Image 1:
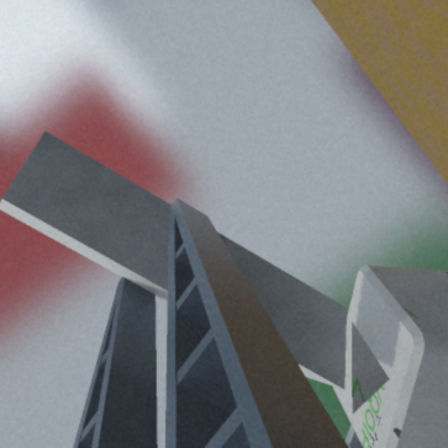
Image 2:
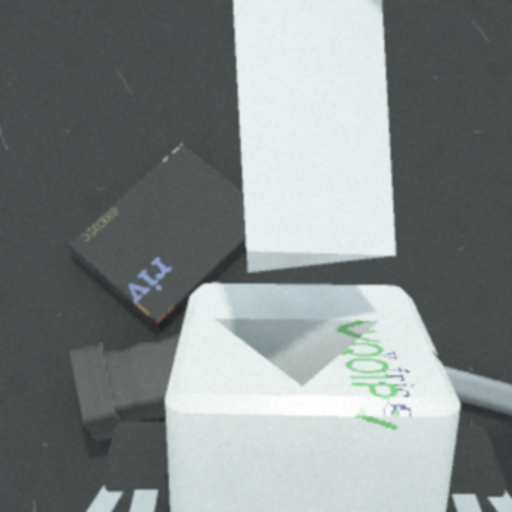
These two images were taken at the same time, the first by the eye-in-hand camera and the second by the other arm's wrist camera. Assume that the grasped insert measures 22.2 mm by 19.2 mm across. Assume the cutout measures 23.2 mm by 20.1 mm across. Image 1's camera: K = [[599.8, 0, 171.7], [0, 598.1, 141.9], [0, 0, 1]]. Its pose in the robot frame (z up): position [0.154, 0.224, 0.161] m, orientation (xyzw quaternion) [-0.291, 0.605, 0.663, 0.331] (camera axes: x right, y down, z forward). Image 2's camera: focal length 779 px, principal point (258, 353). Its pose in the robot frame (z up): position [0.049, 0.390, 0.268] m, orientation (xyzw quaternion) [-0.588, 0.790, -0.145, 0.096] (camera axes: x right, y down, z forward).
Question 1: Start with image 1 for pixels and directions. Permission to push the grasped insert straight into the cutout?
Not yet. Swing the grasped insert's back end 23° down in the image and 13° away from the camera, pivoting on its tip. Turn it 29° counterclockwise, as seen from its back end. Move the grasped insert 3 mm down in the image and 2 mm away from the camera. Then push it straight in.
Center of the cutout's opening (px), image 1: (363, 370)
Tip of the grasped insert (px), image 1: (328, 355)
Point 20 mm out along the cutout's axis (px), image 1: (285, 366)
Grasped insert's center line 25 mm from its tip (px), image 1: (244, 308)
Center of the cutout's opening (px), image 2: (298, 339)
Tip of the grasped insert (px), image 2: (296, 260)
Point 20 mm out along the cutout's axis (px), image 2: (303, 187)
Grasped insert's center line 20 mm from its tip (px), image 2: (288, 106)
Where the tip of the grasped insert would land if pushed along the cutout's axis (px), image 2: (294, 328)
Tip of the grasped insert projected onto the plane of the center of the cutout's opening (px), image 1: (365, 357)

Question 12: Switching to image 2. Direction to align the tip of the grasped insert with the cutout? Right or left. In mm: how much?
1 mm right

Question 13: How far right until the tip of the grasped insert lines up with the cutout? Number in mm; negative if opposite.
+1
